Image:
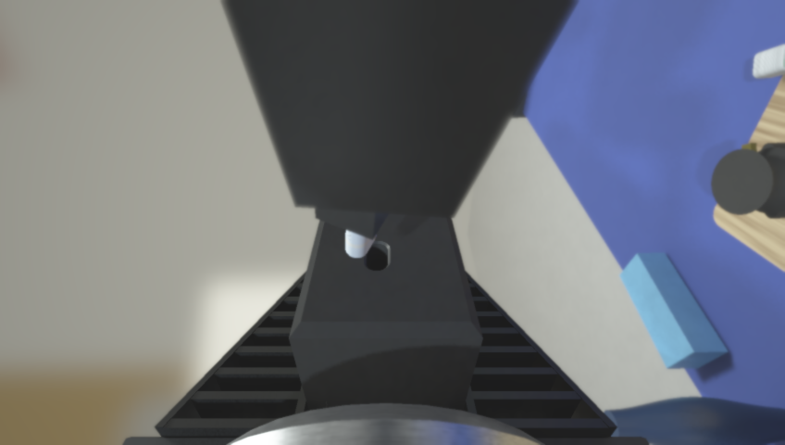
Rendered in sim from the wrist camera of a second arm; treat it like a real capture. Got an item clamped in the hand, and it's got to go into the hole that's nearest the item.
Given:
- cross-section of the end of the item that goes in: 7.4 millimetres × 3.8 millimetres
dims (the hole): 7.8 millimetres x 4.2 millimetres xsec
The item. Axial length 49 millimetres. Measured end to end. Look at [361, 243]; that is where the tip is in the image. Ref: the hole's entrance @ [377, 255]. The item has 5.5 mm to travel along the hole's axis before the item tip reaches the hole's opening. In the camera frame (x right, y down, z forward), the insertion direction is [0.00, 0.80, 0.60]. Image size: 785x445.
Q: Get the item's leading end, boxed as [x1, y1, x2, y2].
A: [345, 229, 375, 258]
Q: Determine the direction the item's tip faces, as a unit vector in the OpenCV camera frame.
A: [-0.09, 0.70, 0.71]
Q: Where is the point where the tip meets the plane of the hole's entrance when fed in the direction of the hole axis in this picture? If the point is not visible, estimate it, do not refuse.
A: [362, 265]
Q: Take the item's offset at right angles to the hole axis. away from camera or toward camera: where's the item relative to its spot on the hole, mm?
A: toward camera, 2.7 mm
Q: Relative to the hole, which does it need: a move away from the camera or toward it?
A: away
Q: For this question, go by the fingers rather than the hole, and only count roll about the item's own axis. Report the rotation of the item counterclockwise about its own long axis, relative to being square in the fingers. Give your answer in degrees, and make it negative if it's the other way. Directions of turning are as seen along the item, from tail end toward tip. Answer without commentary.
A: -22
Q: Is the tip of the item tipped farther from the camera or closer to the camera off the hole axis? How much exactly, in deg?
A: farther, 9°
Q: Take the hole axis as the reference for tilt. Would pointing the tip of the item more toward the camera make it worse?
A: No
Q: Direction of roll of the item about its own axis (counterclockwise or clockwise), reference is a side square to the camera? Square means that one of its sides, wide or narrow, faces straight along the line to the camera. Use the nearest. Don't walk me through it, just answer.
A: clockwise
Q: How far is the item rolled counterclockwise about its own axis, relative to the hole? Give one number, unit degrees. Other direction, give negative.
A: -23
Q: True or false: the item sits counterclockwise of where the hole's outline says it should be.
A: False.
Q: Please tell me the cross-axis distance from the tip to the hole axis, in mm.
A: 4.0 mm
